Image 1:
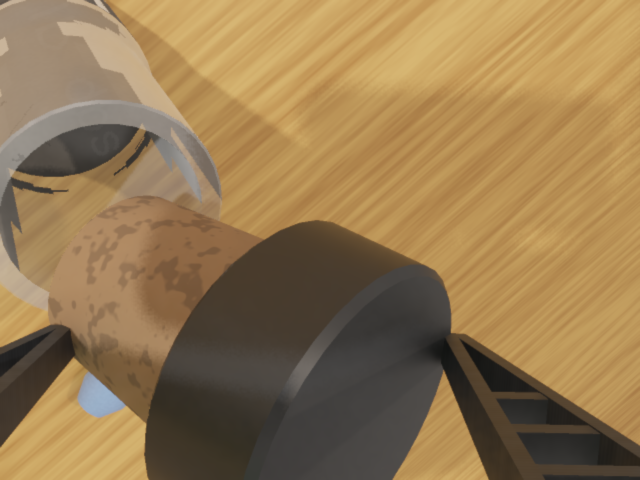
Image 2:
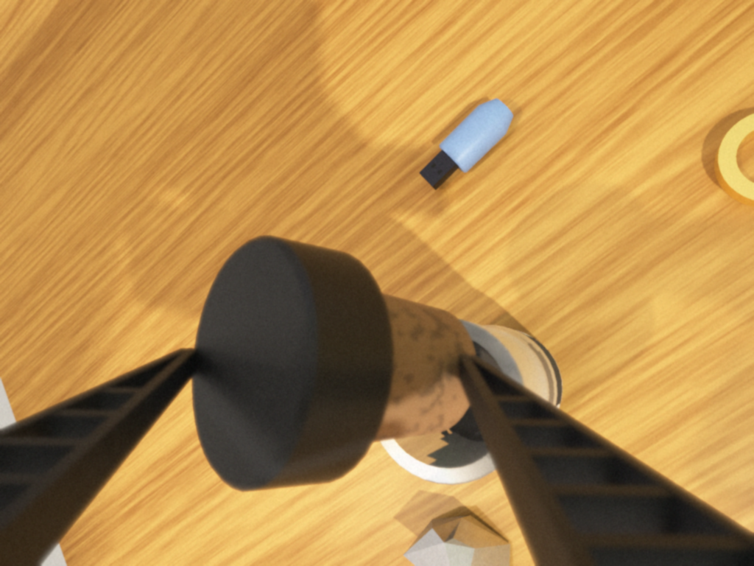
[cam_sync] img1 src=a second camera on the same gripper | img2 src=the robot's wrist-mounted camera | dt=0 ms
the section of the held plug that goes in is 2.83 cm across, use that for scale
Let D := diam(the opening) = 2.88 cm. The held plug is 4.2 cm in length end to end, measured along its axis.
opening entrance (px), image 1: (105, 217)
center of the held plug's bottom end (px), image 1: (126, 278)
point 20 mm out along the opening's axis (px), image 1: (134, 289)
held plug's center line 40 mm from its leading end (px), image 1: (348, 417)
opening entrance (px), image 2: (442, 399)
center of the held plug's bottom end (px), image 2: (428, 369)
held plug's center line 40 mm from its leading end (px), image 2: (253, 358)
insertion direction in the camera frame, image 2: [0.38, 0.13, 0.91]
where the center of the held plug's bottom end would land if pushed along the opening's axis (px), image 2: (438, 368)
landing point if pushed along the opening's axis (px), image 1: (116, 253)
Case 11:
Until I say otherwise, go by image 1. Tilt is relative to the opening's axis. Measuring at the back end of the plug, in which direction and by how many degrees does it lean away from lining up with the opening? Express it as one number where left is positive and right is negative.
-26°
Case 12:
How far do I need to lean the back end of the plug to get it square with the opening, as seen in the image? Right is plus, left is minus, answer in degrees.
-26°
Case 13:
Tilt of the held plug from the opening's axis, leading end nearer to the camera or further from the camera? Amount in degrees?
nearer, 9°
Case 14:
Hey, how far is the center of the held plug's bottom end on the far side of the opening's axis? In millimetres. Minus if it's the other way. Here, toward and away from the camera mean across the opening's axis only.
6.4
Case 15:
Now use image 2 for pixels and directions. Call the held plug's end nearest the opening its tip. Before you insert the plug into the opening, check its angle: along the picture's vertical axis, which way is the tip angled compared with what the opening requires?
Down
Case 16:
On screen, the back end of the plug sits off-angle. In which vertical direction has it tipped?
Up
